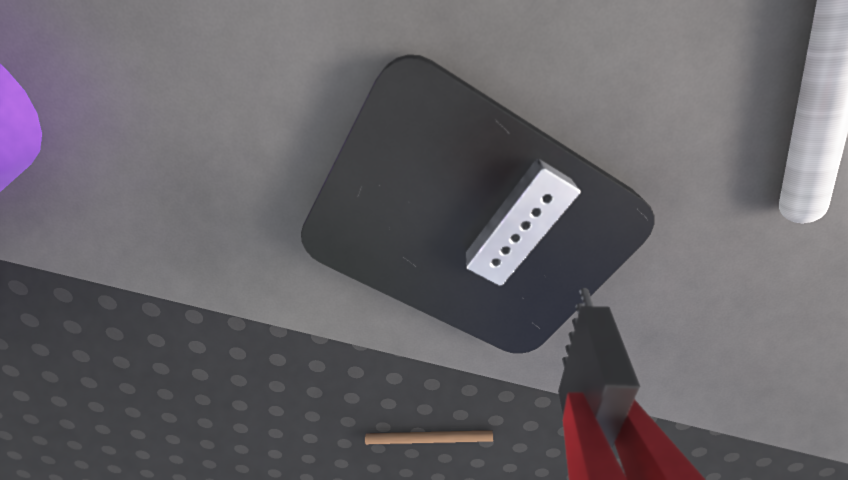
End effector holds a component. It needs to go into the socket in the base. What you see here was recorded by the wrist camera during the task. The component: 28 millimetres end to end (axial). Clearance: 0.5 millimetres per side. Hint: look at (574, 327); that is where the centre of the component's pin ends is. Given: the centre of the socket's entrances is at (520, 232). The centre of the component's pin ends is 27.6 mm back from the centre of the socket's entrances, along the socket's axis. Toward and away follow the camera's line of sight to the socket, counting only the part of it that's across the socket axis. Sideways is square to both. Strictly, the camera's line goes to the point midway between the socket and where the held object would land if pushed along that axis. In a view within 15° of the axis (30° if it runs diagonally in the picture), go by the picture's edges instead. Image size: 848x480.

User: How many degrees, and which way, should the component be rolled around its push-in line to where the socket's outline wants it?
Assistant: 32° clockwise.
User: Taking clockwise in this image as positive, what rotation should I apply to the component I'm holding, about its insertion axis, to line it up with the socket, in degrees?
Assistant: +32°
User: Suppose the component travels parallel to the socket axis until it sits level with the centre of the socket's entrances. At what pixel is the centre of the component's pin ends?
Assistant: (549, 267)
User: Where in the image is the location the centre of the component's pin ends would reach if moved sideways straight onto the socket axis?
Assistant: (539, 287)
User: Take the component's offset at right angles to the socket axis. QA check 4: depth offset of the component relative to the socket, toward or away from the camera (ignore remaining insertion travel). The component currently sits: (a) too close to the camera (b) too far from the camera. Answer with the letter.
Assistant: b
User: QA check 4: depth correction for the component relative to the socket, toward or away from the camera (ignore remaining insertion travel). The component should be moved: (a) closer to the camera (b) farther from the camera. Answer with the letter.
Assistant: a
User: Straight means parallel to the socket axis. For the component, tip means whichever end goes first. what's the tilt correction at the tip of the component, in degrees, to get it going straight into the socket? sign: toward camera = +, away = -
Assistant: -5°
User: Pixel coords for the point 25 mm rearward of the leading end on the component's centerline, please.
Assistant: (599, 418)
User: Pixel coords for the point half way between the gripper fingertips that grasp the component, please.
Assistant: (593, 403)
